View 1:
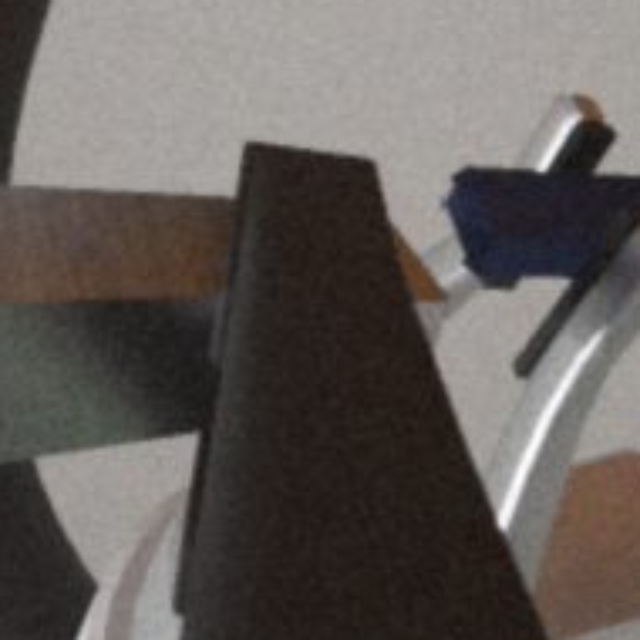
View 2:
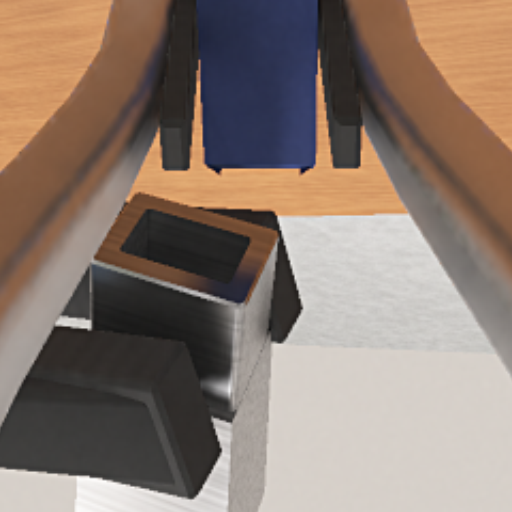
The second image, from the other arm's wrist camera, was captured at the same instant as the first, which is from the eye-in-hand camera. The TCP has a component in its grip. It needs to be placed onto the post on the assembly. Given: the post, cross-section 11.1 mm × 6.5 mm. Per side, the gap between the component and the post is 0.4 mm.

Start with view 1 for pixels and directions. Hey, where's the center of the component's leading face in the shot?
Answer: (402, 297)

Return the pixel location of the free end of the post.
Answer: (458, 219)

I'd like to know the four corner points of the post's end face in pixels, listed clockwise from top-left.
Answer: (453, 167), (482, 237), (464, 274), (437, 203)

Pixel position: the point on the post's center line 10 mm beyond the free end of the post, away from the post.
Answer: (377, 216)

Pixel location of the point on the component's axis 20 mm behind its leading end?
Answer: (225, 305)

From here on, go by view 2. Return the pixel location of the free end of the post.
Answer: (260, 159)

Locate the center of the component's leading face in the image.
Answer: (186, 244)

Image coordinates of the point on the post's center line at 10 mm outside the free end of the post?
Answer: (261, 236)

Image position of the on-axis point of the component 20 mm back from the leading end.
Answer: (179, 378)

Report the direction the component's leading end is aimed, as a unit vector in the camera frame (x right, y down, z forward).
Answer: [0.05, -0.87, -0.48]

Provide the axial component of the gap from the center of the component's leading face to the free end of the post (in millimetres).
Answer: 7.8

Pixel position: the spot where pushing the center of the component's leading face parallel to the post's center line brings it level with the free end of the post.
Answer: (182, 182)

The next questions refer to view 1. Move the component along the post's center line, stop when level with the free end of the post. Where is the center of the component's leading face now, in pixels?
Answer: (467, 298)

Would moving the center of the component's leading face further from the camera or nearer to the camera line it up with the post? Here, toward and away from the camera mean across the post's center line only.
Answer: further

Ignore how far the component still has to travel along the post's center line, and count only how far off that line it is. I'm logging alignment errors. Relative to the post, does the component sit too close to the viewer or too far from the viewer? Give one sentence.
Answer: It sits too close to the viewer.

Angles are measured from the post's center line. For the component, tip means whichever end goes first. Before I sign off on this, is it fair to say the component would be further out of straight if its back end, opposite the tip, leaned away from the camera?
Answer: No

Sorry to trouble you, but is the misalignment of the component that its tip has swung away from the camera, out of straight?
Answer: Yes

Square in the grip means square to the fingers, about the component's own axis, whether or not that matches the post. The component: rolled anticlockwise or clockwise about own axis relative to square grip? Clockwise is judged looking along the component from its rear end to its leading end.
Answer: clockwise

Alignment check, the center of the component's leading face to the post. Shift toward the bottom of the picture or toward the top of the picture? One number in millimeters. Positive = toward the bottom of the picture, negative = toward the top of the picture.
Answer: -8.5

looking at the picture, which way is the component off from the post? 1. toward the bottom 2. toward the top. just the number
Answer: 1

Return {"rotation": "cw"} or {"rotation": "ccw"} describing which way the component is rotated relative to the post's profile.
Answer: {"rotation": "ccw"}

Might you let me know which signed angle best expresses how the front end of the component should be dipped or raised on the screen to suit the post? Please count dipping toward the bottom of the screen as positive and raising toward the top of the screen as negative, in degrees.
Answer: +2°

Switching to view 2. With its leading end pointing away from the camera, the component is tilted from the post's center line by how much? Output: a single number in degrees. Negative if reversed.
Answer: -3

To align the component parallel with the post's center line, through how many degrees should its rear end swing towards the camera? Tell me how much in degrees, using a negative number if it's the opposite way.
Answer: 3

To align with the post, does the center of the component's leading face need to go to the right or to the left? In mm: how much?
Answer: 8.0 mm right

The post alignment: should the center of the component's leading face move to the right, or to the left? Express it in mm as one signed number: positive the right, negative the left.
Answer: 8.0
